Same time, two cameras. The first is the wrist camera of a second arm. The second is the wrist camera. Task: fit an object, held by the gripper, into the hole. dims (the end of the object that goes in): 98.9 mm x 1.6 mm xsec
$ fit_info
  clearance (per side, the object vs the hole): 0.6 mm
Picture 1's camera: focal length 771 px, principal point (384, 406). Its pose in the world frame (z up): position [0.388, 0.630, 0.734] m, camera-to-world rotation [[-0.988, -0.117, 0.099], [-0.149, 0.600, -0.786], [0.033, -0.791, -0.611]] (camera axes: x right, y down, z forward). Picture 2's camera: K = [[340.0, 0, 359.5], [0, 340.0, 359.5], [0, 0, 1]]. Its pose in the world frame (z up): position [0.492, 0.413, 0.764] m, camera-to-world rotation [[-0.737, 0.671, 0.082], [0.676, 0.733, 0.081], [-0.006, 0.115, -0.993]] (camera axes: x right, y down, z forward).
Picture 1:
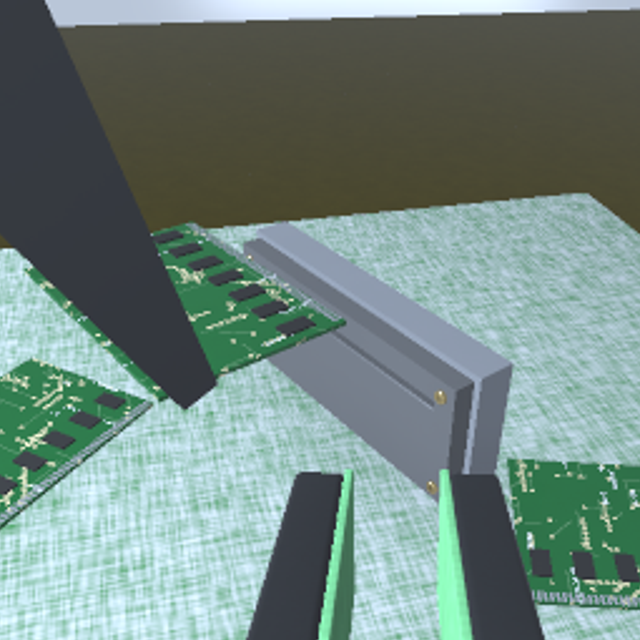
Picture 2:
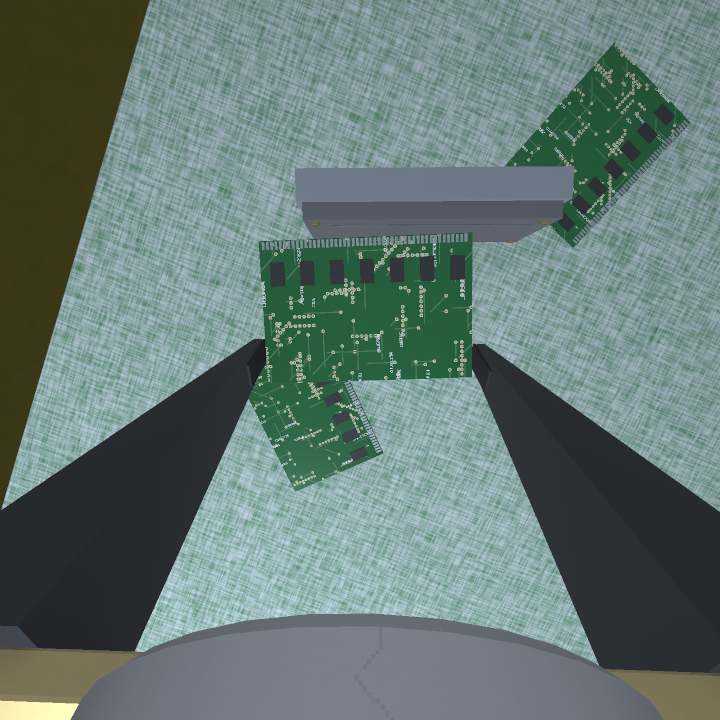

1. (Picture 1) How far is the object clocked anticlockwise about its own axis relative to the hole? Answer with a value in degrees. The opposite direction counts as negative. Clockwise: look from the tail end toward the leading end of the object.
1
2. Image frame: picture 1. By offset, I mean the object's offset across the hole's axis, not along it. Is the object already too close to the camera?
No
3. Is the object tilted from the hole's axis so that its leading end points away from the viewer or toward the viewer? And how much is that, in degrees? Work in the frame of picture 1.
1° away
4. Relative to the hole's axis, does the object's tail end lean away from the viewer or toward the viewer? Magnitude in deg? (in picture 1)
1° toward
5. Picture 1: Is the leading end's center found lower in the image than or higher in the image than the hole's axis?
higher
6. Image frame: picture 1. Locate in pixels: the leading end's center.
(262, 267)
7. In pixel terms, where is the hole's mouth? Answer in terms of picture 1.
(338, 336)
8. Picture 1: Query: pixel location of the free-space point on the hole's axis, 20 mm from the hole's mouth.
(291, 355)
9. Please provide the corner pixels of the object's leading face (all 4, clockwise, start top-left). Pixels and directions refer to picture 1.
(196, 223), (342, 317), (342, 321), (196, 227)
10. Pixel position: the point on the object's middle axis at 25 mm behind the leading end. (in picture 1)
(201, 288)
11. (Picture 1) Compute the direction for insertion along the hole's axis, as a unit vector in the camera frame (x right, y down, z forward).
[0.77, -0.37, 0.52]
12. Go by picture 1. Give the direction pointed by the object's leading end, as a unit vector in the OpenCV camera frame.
[0.76, -0.38, 0.53]
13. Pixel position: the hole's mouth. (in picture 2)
(432, 225)
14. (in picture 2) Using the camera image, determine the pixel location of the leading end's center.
(364, 237)
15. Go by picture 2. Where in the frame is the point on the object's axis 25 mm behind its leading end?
(366, 291)
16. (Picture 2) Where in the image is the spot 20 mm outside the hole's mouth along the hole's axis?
(431, 266)
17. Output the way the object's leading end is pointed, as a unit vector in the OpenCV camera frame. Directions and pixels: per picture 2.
[-0.04, -0.99, -0.11]
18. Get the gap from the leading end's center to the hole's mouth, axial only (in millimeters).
9
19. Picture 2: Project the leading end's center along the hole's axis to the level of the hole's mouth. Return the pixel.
(364, 216)
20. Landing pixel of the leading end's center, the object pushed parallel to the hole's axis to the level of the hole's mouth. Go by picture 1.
(283, 261)
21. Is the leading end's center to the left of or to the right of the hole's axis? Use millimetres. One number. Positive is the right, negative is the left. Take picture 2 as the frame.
-32
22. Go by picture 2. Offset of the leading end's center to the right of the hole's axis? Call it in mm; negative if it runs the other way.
-32
